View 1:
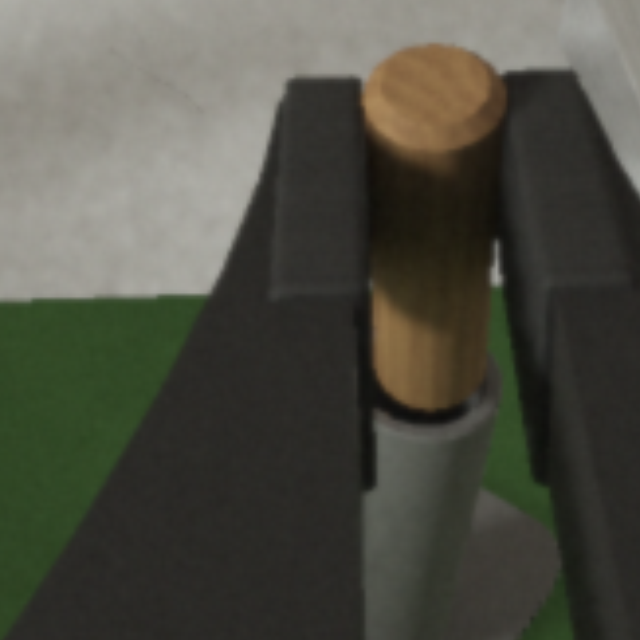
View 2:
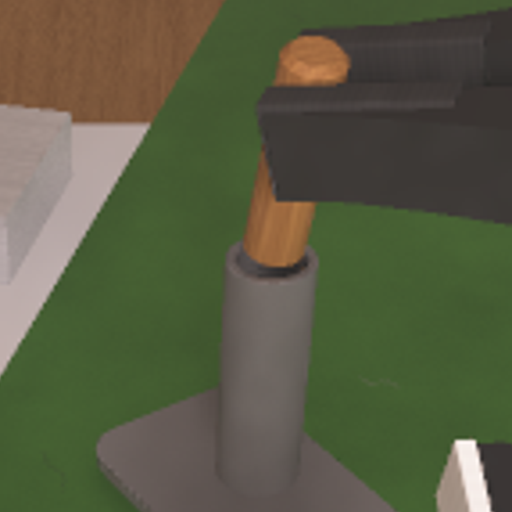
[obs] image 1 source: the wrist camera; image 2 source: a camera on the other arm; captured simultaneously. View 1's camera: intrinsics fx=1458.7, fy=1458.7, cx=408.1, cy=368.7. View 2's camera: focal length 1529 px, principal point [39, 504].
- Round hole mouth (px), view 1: [423, 375]
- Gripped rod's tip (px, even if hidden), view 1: [430, 368]
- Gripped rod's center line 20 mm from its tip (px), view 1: [432, 255]
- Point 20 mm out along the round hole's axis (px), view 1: [446, 238]
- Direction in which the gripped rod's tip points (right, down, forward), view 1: [0.00, 0.53, 0.85]
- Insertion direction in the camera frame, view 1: [-0.11, 0.65, 0.75]
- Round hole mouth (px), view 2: [271, 257]
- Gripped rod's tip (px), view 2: [272, 251]
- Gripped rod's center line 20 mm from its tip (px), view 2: [291, 164]
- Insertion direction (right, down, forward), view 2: [0.04, 0.75, 0.66]
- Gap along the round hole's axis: 1 mm
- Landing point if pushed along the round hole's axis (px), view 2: [272, 255]
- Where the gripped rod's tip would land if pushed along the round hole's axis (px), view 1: [429, 374]
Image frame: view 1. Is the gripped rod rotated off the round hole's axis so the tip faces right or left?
Right
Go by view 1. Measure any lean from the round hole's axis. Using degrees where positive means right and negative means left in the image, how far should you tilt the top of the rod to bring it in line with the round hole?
4.9°
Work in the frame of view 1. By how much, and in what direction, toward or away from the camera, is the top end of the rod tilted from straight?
9.7° toward the camera
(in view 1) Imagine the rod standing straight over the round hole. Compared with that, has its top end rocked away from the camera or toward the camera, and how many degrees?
Toward the camera, 9.7 degrees.
